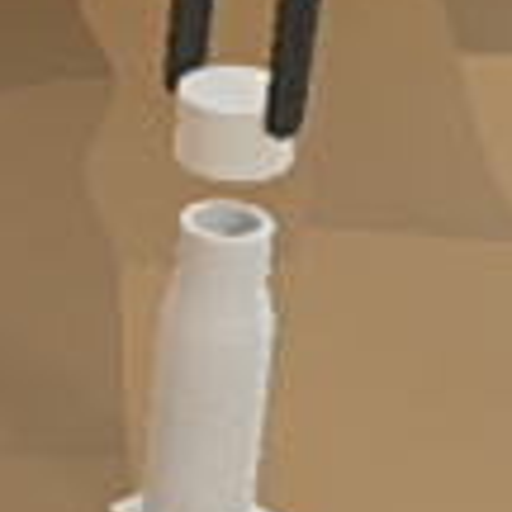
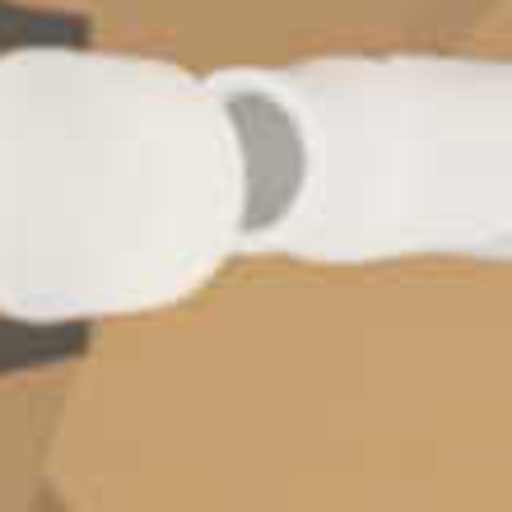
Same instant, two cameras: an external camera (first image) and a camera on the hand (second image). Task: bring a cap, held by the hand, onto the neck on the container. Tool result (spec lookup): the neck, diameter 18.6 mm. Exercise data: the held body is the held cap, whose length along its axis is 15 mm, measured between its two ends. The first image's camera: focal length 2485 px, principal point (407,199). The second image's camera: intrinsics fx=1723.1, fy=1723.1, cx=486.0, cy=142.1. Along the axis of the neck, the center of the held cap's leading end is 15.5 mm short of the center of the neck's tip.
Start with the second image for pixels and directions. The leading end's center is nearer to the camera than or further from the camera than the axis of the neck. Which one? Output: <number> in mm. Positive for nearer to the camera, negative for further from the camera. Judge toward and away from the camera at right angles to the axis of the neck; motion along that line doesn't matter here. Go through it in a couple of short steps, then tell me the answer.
The second image: leading end at (136,183), neck at (238,161)
The first image: leading end at (233,157), neck at (226,220)
Let g be the gap along the axis, d the offset away from the second image's camera, and s the offset downward in the second image
s ≈ 1.9 mm
In the second image it looks 9.5 mm out along the axis: 0.46 g + 0.89 d - 0.01 s = 9.5
In the first image it looks 12.7 mm out along the axis: 0.91 g - 0.34 d - 0.26 s = 12.7
Solving: g = 15.5 mm, d = 2.7 mm
Final answer: -2.7
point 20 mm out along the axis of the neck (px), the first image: (236,130)
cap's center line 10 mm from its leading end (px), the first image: (236,111)
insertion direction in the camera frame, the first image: [-0.12, 0.90, 0.41]
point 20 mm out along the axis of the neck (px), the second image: (136,162)
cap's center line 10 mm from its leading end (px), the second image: (73,184)
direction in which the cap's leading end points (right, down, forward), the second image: [0.37, 0.02, 0.93]
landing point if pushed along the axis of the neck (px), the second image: (215,180)
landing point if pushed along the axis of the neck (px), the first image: (225,226)

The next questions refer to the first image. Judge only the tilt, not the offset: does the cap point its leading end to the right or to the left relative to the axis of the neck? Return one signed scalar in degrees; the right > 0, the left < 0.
+2
